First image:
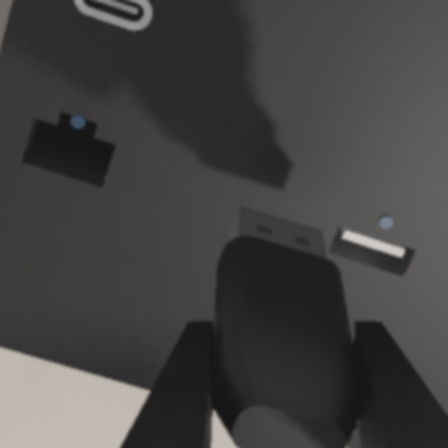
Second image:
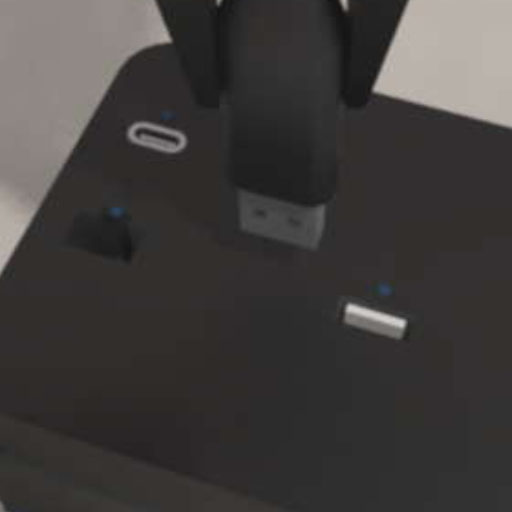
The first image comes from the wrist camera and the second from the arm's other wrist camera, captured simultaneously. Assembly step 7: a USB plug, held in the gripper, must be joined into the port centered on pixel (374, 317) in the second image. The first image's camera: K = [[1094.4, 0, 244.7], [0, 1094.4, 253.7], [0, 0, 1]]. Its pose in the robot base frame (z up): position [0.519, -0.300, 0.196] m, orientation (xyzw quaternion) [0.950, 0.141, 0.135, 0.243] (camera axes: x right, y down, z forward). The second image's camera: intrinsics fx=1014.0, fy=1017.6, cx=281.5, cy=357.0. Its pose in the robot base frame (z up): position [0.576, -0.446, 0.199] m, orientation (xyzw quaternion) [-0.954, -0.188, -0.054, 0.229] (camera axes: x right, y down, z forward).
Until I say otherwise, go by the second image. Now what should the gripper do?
Shift the USB plug 15.4 mm right and 7.6 mm closer to the camera. Then slide it straight in.

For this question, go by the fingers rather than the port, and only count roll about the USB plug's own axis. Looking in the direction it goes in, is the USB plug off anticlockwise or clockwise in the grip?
clockwise

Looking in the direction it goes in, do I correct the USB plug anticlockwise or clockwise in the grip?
anticlockwise

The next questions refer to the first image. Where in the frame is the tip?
(276, 231)

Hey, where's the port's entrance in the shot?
(372, 251)

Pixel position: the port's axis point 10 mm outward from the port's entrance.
(379, 283)

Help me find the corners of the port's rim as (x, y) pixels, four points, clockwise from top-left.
(339, 225), (416, 250), (403, 277), (327, 252)

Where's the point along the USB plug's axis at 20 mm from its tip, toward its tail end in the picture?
(280, 303)

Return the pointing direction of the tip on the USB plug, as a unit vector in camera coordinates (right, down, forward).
[0.00, -0.45, 0.89]

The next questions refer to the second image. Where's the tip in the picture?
(281, 229)

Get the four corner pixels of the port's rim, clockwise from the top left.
(342, 294), (416, 316), (407, 341), (332, 319)

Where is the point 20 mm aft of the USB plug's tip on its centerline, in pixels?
(281, 140)

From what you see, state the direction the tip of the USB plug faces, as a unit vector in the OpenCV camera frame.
[0.00, 0.48, 0.87]

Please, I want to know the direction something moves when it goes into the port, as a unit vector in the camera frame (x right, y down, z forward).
[0.00, 0.48, 0.87]

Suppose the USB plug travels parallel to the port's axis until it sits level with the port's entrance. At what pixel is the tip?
(281, 271)

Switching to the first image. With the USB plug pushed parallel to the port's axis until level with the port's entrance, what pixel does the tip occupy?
(274, 197)

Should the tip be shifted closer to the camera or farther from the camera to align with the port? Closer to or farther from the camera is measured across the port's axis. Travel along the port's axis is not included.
Farther

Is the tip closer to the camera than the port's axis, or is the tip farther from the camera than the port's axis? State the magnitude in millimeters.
11.1 mm closer

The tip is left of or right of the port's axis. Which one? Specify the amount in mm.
13.0 mm left

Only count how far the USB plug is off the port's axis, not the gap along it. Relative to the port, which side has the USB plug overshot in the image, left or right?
Left
